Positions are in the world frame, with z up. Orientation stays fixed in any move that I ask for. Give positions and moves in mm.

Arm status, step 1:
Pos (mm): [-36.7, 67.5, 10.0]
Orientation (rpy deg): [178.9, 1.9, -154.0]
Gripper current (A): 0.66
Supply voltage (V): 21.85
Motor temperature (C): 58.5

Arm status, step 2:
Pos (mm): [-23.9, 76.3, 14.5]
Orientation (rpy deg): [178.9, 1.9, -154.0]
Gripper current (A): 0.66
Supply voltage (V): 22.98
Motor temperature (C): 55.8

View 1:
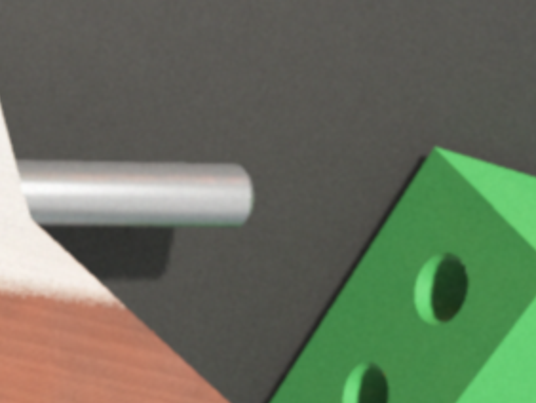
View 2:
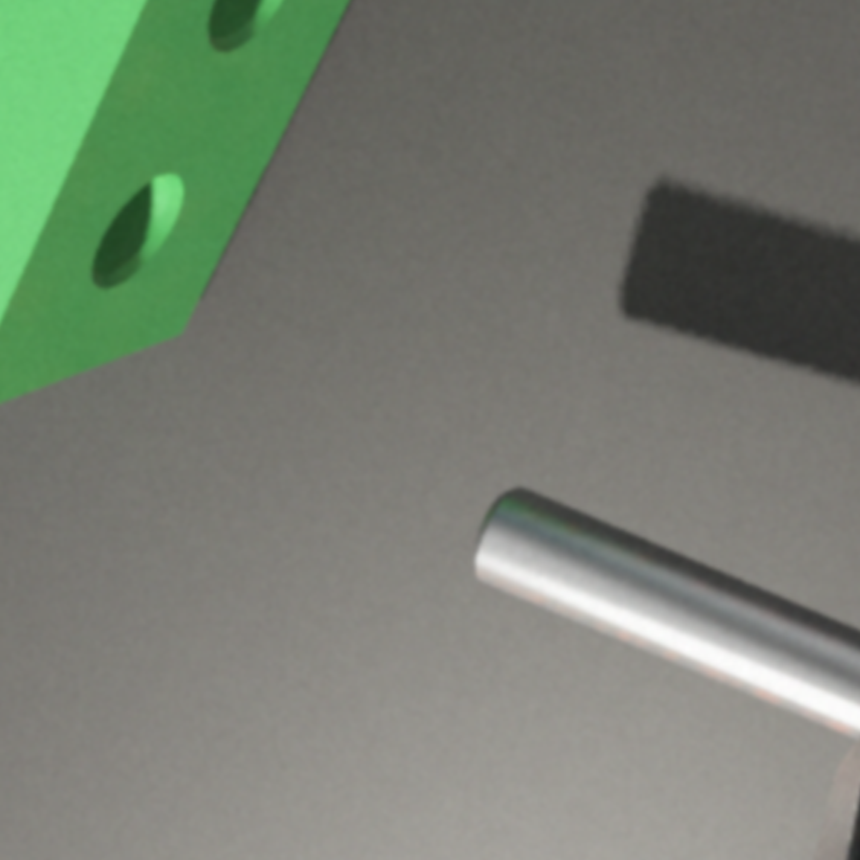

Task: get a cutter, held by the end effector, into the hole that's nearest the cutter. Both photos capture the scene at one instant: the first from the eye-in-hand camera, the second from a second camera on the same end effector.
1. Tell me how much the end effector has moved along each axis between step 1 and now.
[12.8, 8.8, 4.5]
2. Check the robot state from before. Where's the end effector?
[-23.9, 76.3, 14.5]
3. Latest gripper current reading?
0.66 A
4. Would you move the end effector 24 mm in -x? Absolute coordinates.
[-47.9, 76.3, 14.5]
